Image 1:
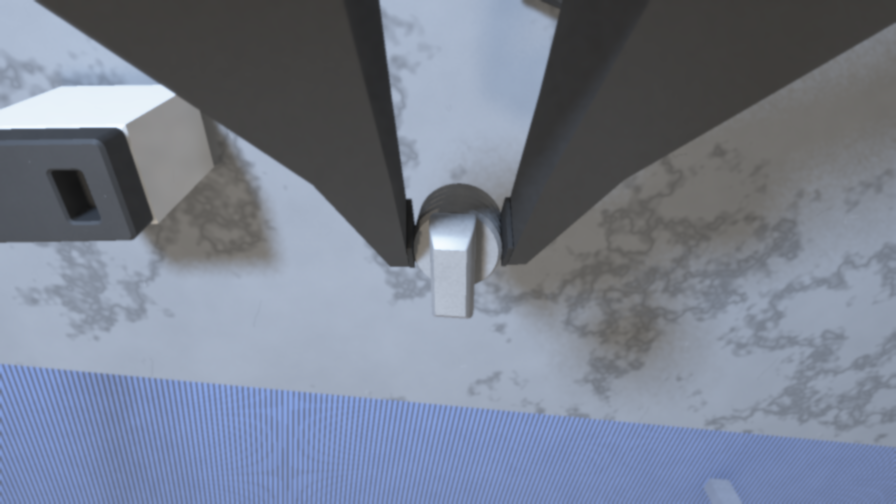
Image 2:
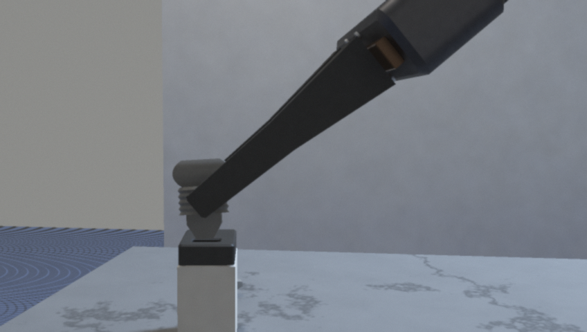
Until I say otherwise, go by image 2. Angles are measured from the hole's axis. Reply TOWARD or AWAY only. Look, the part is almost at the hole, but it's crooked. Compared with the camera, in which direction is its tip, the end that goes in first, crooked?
TOWARD

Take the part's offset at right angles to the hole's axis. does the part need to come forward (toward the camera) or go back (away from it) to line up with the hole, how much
back, 141.5 mm

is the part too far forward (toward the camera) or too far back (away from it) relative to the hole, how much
too far forward, 141.5 mm

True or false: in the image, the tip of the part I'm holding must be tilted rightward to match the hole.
False
